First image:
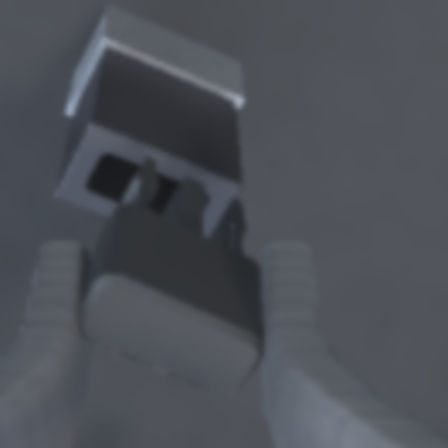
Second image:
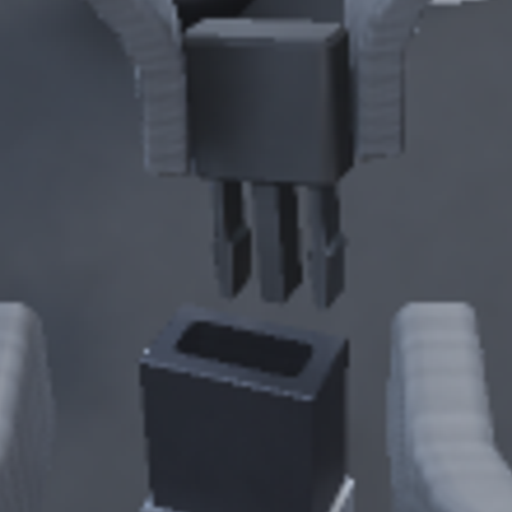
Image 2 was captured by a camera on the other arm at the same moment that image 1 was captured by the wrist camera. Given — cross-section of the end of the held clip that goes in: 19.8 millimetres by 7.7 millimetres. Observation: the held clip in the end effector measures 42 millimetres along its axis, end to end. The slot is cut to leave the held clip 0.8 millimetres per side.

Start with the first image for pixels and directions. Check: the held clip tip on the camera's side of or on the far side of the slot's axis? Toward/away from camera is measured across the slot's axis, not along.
camera's side
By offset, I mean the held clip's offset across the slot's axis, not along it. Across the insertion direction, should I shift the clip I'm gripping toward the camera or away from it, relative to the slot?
I should shift it away from the camera.
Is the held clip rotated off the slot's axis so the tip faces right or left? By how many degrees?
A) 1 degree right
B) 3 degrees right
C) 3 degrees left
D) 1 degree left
B
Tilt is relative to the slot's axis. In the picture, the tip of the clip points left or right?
right
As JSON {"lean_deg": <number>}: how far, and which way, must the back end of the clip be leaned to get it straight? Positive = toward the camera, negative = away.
{"lean_deg": -9}
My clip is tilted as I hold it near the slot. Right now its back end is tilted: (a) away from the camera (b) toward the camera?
b
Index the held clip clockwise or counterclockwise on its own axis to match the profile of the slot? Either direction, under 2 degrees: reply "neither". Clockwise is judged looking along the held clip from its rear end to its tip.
neither
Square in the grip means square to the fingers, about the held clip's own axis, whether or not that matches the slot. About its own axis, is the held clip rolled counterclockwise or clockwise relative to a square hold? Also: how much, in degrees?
clockwise, 28 degrees
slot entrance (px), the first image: [148, 192]
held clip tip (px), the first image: [184, 197]
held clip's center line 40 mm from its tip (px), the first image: [171, 333]
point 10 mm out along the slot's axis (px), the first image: [145, 226]
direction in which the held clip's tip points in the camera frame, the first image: [0.02, -0.52, 0.85]
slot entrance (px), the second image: [244, 348]
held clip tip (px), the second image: [282, 293]
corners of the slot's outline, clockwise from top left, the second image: [193, 318], [318, 345], [297, 379], [169, 351]
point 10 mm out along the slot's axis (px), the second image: [242, 295]
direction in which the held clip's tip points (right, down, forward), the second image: [0.07, 0.88, 0.47]
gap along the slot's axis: 7.2 mm
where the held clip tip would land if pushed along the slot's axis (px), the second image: [282, 330]
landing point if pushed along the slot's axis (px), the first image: [185, 173]
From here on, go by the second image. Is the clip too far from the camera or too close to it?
Too far from the camera, by 4.4 mm.
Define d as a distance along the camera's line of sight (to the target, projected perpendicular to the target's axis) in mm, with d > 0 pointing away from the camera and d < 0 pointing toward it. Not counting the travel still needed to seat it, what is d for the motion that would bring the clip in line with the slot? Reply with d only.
-4.4
